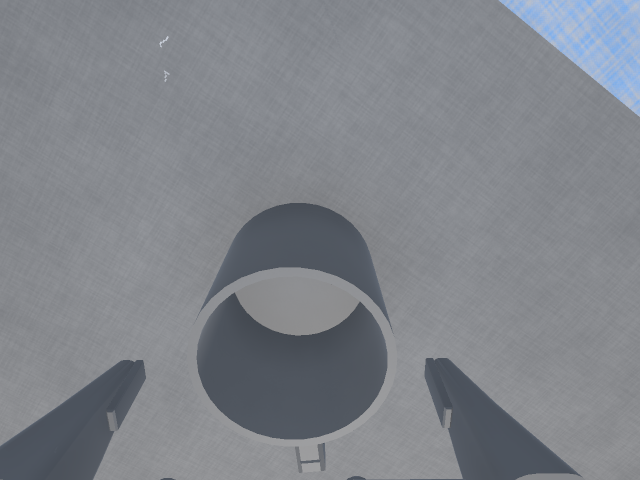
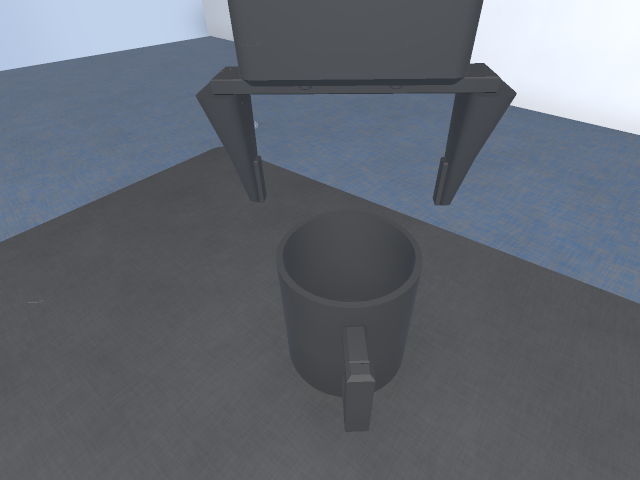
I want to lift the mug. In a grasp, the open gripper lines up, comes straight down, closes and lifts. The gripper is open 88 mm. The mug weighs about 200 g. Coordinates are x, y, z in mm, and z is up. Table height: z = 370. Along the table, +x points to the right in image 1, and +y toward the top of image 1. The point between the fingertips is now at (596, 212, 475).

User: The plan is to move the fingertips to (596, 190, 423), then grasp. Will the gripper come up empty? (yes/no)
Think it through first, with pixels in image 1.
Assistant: Open fingertips: (190, 340) and (394, 339)
Their height above the table: 53 mm
Way in: clear.
The fingers overlap it by 29 mm from their tips.
Width at the pads: 76 mm
Once gripped, the pads press on it about 10° from head-on.
Weight: about 200 g
Center of mass: (298, 315), 2 mm horizontally from the middle of where it's gripped
The pads can hold that.
Answer: no

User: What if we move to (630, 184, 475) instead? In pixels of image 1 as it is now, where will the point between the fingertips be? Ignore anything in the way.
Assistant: (388, 437)

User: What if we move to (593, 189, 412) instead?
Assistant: (287, 328)

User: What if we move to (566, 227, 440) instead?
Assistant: (209, 276)

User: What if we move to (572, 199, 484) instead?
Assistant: (207, 419)
